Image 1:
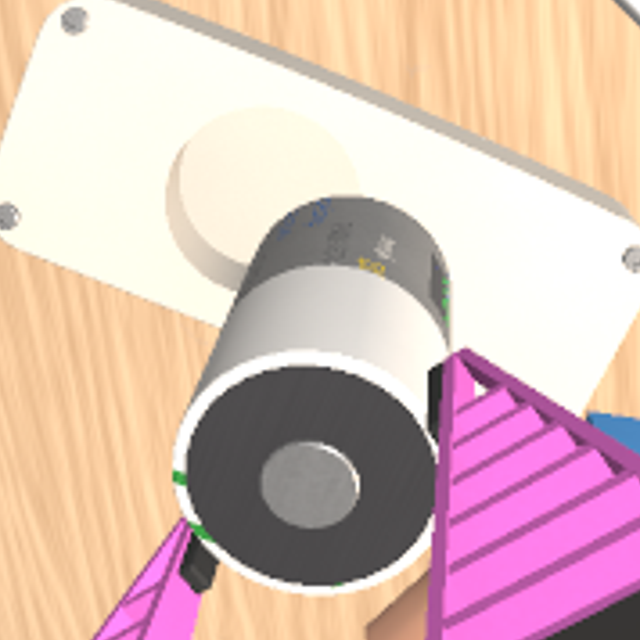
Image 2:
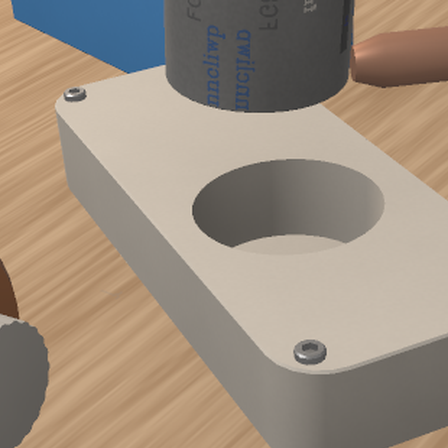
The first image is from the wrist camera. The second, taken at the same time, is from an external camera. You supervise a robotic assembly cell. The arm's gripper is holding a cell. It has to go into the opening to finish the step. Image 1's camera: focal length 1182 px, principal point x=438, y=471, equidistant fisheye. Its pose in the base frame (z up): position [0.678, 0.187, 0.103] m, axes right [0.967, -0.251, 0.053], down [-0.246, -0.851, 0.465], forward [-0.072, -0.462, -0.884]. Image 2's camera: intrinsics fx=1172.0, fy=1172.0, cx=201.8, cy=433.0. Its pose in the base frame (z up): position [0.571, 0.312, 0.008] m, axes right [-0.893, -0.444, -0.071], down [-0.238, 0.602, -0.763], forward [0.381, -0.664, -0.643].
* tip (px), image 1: x=349, y=291
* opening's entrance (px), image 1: x=262, y=203
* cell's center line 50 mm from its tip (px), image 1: x=319, y=437
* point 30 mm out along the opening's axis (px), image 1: x=244, y=254
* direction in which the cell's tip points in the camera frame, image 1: [0.01, -0.50, 0.87]
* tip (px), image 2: x=256, y=73
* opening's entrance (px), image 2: x=287, y=204
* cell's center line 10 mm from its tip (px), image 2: x=258, y=19
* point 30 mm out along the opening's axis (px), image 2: x=283, y=38
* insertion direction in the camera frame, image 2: [0.07, 0.76, 0.64]
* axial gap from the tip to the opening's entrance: 16.7 mm
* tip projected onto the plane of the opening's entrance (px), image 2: x=260, y=158
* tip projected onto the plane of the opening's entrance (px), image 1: x=350, y=260
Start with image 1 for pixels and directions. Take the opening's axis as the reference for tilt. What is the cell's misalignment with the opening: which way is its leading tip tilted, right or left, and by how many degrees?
Right, 3 degrees
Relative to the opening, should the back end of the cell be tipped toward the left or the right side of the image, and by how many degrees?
Toward the right side, 3 degrees
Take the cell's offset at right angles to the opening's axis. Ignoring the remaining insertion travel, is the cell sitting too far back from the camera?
Yes.
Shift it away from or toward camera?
Toward
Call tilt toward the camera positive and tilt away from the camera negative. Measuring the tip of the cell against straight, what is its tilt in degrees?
+3°
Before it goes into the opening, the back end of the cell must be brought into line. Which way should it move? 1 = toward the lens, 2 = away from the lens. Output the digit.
1
